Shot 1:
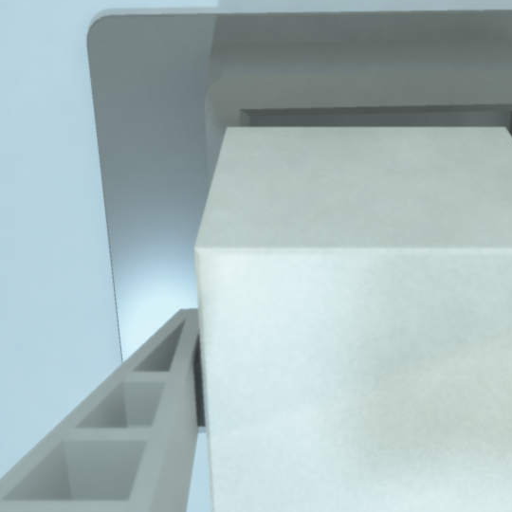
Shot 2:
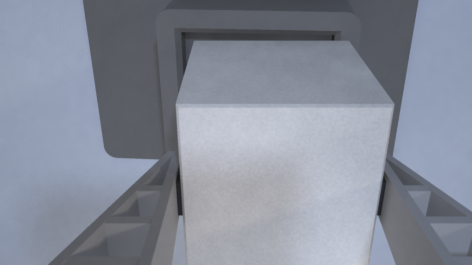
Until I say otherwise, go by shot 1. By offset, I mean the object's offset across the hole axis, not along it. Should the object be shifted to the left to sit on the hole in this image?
No
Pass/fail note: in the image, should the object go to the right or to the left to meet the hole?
To the right
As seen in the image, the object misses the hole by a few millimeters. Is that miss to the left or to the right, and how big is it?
To the left, 4.9 mm
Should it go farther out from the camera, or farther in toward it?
Farther out from the camera, 1.7 mm.
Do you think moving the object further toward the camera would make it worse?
Yes
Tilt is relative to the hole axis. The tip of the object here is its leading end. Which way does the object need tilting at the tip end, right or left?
Left
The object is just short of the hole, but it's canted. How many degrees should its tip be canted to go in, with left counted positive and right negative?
+4°
